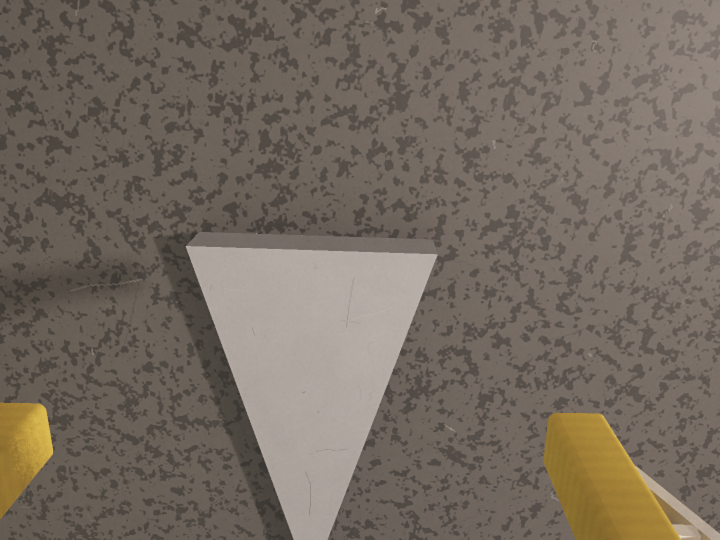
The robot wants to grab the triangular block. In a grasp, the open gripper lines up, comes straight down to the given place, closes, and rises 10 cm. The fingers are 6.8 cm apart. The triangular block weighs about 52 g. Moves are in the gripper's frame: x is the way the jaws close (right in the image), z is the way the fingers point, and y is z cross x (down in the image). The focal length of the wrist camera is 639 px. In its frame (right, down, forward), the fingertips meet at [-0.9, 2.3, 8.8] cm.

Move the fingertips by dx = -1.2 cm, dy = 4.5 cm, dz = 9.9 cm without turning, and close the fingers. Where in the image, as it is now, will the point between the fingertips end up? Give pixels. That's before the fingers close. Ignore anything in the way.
[299, 376]

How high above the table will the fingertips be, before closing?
0.5 cm

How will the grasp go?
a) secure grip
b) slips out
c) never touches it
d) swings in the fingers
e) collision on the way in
a
